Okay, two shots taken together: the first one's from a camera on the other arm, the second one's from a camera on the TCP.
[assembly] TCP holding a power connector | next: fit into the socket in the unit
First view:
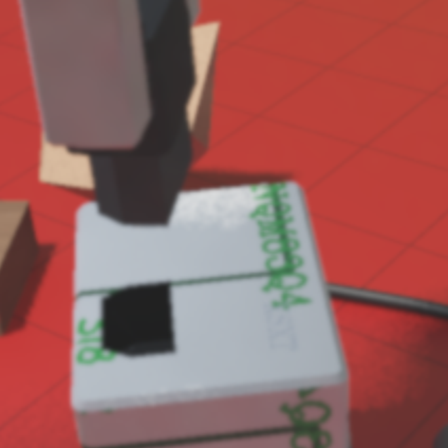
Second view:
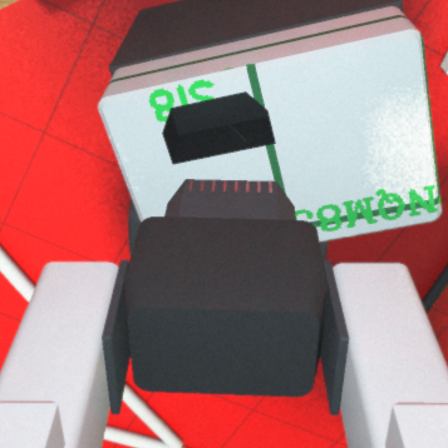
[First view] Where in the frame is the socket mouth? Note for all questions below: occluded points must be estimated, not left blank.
[137, 319]
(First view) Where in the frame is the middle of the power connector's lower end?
[145, 191]
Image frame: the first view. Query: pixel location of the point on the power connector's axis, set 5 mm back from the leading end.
[141, 166]
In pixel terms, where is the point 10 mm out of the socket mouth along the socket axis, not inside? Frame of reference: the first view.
[130, 274]
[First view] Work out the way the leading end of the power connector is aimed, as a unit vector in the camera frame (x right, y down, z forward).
[0.07, 0.73, 0.68]
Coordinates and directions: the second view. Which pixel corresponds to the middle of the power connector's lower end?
[230, 209]
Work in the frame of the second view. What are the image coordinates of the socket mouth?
[216, 127]
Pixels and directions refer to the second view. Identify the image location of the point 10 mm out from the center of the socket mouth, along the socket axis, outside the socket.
[214, 150]
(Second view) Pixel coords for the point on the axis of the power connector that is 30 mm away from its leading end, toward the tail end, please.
[223, 336]
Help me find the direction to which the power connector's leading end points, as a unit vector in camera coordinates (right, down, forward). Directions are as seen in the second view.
[0.04, -0.44, 0.90]
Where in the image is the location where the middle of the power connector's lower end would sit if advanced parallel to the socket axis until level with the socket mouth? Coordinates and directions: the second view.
[232, 143]
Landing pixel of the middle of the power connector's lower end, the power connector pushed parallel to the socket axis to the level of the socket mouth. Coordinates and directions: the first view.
[161, 308]
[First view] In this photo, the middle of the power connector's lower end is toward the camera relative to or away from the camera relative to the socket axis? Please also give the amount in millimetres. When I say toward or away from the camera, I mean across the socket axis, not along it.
Away, 2.2 mm
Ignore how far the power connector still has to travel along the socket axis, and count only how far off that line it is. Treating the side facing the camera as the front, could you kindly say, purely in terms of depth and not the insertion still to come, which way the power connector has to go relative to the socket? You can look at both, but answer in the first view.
Toward the front
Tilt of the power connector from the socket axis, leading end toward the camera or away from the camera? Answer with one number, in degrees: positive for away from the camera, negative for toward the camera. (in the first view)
1
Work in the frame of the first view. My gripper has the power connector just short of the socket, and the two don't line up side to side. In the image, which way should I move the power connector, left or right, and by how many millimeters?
Left, 4.8 mm
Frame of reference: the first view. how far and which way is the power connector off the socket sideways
4.8 mm right
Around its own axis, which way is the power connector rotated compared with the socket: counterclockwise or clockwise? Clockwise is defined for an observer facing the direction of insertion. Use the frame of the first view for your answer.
Clockwise
